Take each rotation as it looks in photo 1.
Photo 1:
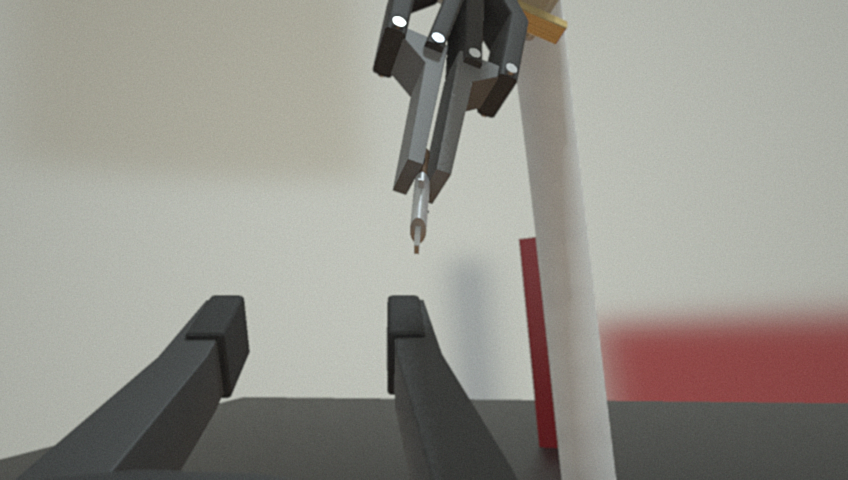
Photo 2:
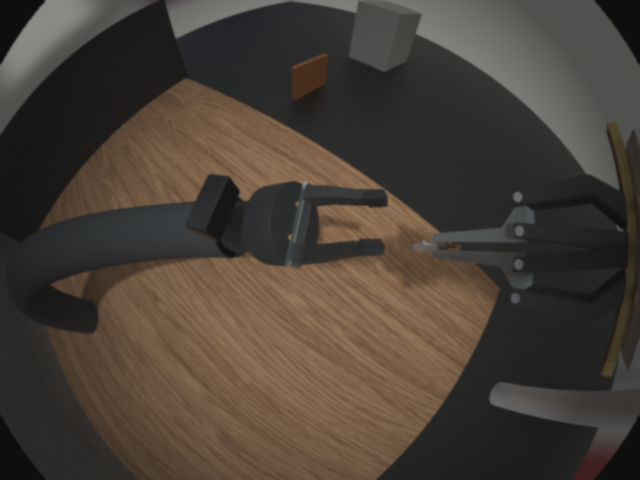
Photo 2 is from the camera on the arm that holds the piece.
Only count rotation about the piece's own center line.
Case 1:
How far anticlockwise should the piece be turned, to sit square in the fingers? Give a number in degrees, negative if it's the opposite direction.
-18.2
